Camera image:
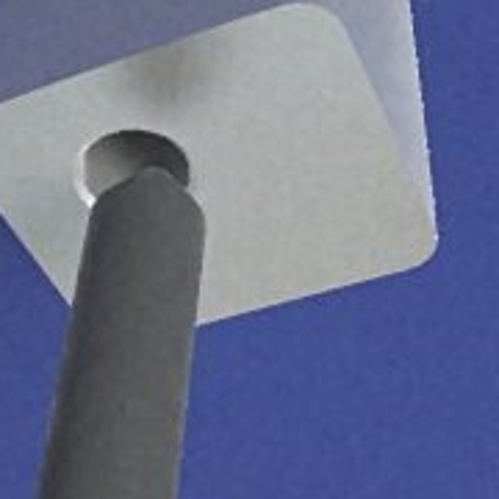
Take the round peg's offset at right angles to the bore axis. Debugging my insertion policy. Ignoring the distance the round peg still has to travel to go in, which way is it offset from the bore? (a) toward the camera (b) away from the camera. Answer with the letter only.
a
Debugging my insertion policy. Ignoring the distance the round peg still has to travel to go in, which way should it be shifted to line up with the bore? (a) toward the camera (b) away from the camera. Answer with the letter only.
b
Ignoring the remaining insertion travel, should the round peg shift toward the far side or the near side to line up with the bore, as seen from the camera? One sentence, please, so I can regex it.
It should shift toward the far side.
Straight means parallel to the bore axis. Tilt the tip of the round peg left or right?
Left
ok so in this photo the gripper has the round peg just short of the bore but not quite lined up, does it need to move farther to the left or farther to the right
farther to the left
